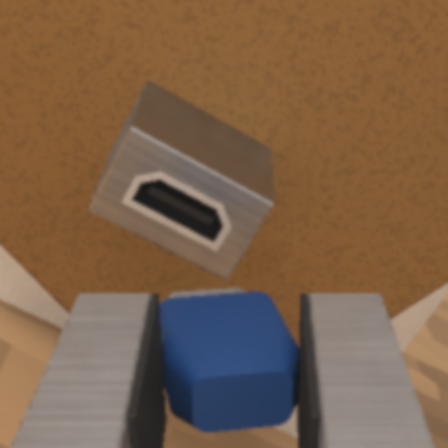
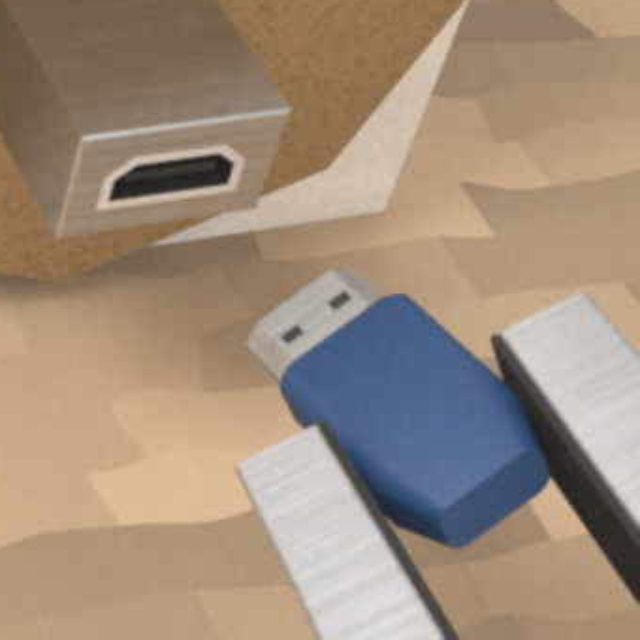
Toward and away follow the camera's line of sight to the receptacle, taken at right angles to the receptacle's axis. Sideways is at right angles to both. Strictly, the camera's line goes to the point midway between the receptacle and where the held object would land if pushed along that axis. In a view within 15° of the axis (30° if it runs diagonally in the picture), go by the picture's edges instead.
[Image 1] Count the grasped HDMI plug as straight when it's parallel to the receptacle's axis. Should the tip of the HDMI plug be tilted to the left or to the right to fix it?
The tip should be tilted to the right.

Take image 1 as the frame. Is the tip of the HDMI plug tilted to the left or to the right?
The tip is tilted to the left.

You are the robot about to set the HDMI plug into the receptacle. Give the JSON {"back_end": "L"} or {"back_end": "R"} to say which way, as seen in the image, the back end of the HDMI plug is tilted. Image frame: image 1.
{"back_end": "R"}

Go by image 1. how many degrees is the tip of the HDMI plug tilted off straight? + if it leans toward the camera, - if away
-8°

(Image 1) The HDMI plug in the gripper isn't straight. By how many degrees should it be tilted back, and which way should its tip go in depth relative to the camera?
8°, tip toward the camera

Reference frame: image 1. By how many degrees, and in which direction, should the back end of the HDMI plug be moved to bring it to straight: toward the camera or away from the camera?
8°, away from the camera

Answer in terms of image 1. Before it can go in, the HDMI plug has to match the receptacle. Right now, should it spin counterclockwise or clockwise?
clockwise

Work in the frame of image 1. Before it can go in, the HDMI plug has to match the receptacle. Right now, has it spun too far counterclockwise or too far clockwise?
counterclockwise

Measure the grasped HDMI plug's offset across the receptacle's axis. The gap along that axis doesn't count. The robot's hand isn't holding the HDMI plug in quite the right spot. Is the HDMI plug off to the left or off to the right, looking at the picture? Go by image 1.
It's off to the right.

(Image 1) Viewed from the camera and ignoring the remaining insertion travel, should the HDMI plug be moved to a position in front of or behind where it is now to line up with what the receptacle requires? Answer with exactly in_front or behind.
in_front
